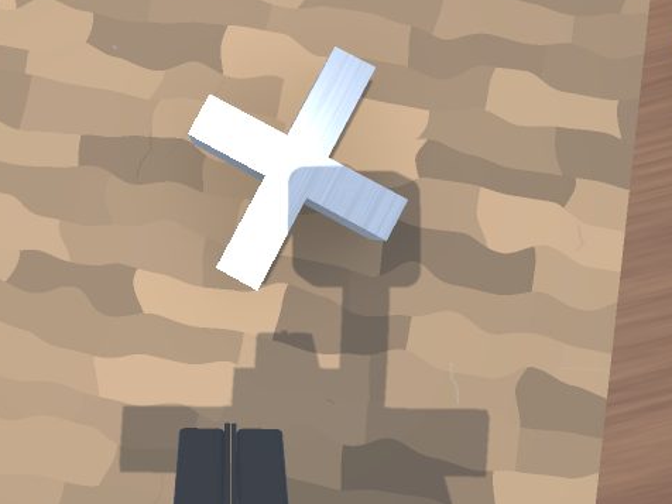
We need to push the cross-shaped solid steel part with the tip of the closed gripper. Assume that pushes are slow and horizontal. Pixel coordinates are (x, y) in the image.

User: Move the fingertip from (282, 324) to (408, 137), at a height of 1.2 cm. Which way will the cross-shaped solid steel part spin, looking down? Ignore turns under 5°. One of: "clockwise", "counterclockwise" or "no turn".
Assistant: counterclockwise
